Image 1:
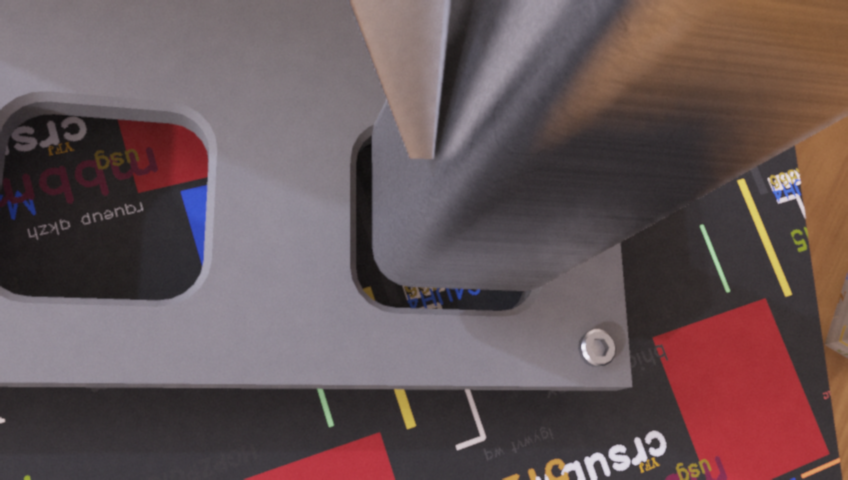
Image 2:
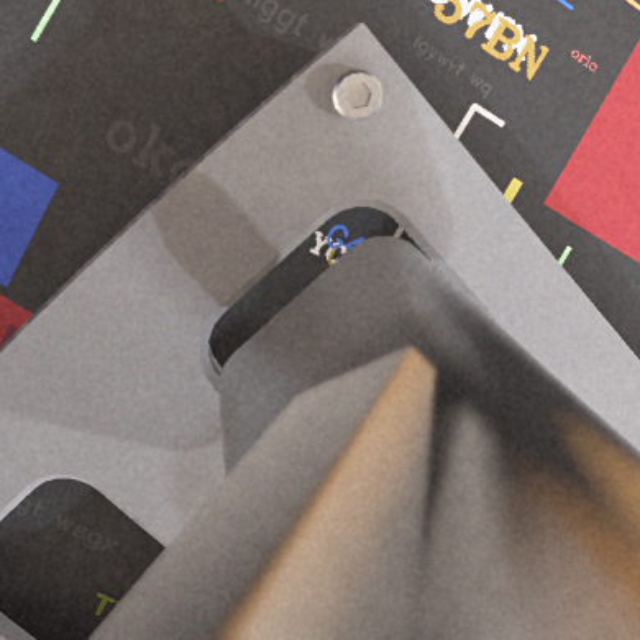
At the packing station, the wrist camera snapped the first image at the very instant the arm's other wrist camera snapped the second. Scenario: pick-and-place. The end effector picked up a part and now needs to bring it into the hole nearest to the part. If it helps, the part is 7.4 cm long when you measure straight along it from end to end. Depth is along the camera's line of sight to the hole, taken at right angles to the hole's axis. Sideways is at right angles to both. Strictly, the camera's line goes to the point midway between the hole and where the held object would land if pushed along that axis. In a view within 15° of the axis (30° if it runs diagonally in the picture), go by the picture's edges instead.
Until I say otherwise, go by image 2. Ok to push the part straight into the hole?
Yes. It's lined up and straight, so push it straight in.
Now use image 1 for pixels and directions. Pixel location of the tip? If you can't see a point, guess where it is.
(464, 197)
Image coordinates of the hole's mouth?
(448, 217)
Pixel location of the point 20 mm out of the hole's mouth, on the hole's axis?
(492, 171)
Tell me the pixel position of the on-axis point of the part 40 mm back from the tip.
(591, 64)
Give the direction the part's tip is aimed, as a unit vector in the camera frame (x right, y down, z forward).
[-0.25, 0.26, 0.93]
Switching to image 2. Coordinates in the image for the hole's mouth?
(356, 353)
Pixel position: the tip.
(374, 386)
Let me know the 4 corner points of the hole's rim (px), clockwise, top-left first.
(186, 349), (367, 186), (515, 352), (349, 500)
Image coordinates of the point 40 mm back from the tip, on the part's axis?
(502, 615)
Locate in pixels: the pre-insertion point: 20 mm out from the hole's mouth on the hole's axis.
(394, 425)
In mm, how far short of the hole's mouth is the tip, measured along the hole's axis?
9.4 mm
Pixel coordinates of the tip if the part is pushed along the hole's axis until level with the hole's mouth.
(358, 355)
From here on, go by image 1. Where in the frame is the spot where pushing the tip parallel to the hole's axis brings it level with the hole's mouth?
(445, 217)
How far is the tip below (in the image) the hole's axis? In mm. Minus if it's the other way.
0.0
